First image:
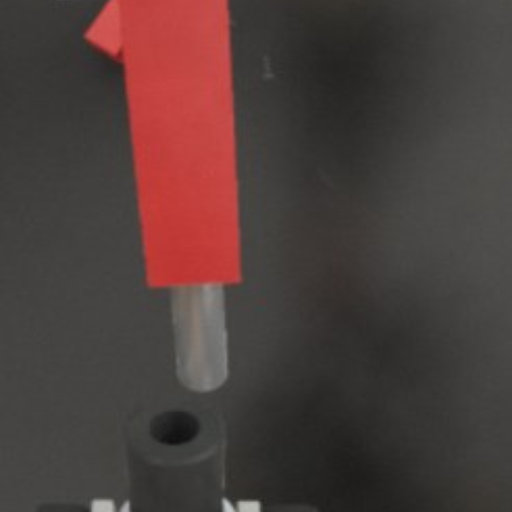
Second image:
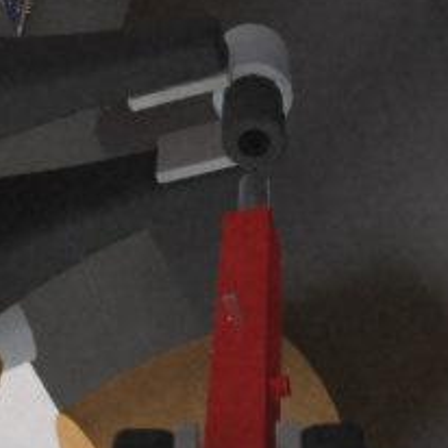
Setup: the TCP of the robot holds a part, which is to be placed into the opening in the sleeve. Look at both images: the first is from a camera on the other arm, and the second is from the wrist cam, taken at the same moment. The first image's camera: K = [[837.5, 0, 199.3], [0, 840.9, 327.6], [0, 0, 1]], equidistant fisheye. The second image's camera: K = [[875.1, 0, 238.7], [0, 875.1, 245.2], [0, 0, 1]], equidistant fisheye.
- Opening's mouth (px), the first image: (174, 427)
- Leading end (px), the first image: (203, 376)
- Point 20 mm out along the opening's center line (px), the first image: (169, 236)
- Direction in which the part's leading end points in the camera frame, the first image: [0.06, 0.80, 0.59]
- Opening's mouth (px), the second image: (254, 143)
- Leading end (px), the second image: (254, 184)
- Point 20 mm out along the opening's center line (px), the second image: (256, 227)
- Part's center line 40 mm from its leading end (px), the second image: (246, 385)
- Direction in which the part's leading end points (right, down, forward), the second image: [0.04, -0.59, 0.81]
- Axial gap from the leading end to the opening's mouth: 6.6 mm
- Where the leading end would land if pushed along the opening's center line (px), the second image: (253, 159)
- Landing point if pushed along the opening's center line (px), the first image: (203, 432)

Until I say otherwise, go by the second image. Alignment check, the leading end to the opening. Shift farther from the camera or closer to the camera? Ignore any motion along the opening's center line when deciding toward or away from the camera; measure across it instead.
Closer

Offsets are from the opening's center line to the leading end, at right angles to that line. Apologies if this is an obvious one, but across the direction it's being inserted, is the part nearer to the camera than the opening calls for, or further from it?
further

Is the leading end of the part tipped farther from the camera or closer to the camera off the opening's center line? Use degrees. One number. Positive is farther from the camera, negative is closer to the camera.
3

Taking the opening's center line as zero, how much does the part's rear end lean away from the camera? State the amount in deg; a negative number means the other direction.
-3

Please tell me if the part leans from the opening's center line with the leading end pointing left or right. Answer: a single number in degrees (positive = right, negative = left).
2

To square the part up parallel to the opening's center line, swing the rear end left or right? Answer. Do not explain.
Right
